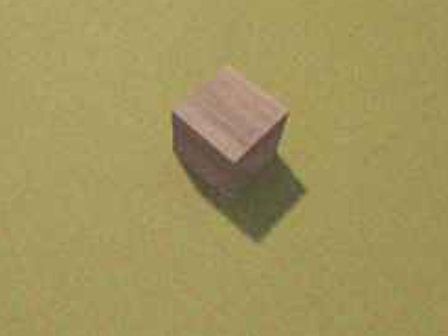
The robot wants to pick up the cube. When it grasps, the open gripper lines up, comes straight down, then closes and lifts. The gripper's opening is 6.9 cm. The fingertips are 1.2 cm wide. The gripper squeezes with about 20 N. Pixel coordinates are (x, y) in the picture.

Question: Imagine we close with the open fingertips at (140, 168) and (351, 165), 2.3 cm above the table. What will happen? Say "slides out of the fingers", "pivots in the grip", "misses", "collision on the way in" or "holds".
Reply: slides out of the fingers
